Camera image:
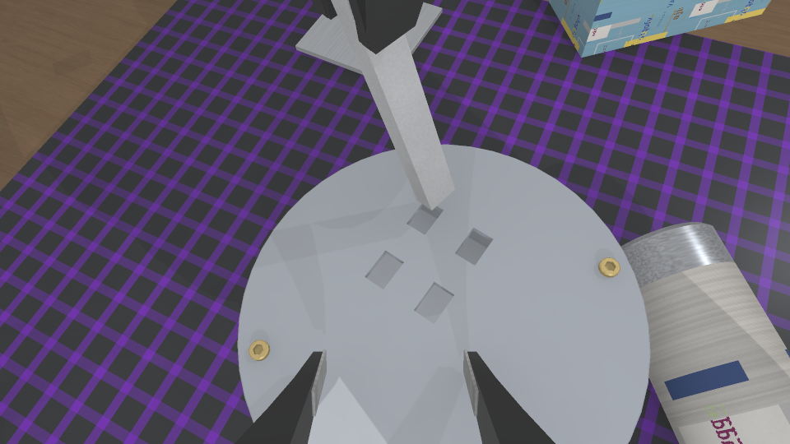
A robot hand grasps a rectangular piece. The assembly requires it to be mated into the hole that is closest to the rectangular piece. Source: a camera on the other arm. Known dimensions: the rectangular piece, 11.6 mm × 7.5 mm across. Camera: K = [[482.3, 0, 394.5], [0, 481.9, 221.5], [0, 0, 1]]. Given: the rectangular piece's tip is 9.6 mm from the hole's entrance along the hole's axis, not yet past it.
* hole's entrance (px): (425, 216)
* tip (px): (436, 195)
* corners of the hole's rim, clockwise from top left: (425, 199), (443, 210), (424, 234), (406, 223)
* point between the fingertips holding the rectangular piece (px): (364, 17)
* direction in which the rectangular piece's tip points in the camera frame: [0.30, 0.57, 0.77]
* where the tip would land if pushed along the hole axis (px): (436, 208)
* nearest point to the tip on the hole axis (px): (424, 204)
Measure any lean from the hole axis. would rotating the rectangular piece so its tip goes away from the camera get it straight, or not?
yes
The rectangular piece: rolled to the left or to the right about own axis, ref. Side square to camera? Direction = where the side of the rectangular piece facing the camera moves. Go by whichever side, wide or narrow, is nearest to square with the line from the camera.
right
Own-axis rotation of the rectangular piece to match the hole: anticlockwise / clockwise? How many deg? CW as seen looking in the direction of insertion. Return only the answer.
11.3° anticlockwise
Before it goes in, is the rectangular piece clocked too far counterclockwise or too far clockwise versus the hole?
clockwise
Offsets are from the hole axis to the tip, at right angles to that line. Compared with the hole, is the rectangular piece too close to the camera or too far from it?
Too far
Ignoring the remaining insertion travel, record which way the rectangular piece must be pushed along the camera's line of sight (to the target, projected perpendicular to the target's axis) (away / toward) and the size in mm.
Toward, 3 mm
